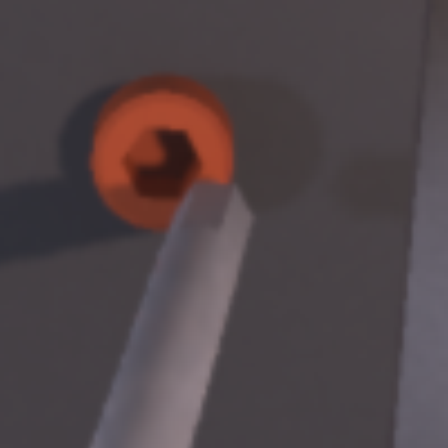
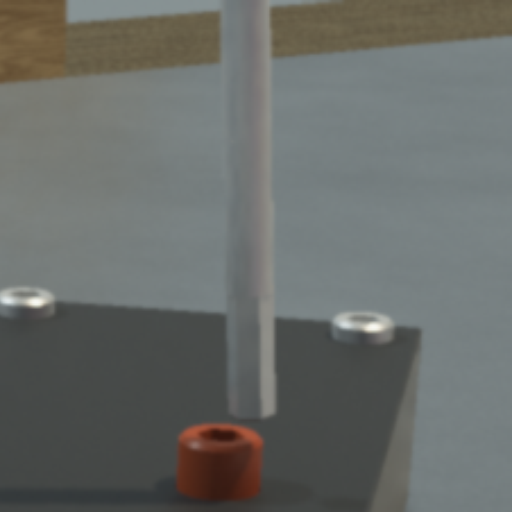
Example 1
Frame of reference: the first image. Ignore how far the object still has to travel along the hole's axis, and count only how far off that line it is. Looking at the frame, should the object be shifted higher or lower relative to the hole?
Higher

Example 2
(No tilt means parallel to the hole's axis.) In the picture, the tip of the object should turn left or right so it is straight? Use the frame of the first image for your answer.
left

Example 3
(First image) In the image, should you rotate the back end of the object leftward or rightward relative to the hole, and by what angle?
Rightward, 4°

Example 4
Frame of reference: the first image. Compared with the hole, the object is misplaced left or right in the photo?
Right
